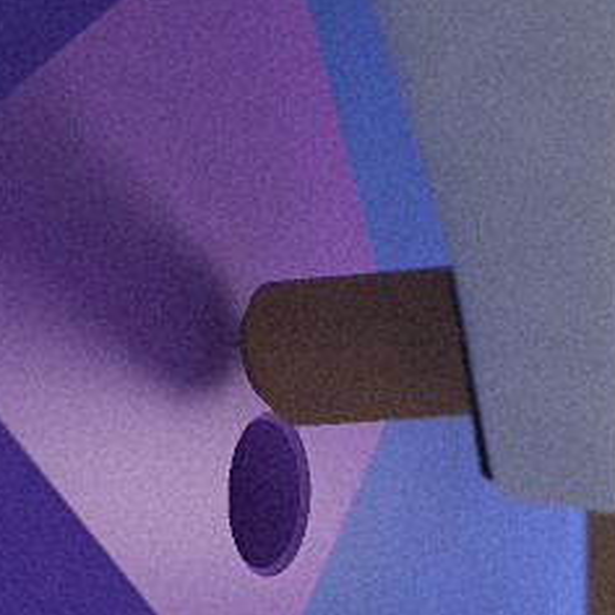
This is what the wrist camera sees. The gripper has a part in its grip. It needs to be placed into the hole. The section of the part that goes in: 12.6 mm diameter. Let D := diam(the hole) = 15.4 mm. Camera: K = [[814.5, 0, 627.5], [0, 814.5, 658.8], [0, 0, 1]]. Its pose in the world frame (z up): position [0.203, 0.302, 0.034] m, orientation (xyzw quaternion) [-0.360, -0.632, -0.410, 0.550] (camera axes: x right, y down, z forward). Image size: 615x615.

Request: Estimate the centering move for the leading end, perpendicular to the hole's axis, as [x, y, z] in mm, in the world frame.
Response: [6.6, 13.1, 0.0]

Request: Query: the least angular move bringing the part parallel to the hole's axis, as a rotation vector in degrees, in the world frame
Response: [-7, 6, 0]

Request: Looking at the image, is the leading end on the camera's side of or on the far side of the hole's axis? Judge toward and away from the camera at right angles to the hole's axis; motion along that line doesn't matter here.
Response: Camera's side

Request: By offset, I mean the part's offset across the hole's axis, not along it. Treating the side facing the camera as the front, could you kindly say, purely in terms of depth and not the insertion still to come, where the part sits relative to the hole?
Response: In front of it

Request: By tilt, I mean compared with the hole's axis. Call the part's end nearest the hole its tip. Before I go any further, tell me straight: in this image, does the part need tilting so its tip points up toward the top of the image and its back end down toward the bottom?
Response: Yes

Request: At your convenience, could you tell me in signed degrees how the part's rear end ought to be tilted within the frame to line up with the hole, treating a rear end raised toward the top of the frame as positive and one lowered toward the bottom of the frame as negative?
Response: -9°

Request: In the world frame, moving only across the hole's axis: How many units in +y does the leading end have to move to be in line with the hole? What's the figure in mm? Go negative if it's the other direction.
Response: +13.1

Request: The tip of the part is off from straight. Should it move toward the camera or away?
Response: toward

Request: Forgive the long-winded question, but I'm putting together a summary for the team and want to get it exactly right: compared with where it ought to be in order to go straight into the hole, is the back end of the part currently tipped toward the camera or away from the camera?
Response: Toward

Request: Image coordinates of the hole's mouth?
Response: (273, 496)

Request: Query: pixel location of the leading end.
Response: (266, 358)

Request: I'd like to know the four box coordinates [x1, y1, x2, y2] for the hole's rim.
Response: [232, 420, 307, 569]

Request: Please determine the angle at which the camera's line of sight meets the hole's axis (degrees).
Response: 62°

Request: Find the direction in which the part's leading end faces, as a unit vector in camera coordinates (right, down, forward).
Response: [-0.99, 0.02, 0.13]

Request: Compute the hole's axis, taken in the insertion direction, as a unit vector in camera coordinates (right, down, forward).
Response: [-0.99, -0.12, 0.06]

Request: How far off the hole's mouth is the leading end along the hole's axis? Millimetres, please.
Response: 2.7 mm

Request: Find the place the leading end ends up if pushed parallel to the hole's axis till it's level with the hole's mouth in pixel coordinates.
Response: (238, 355)
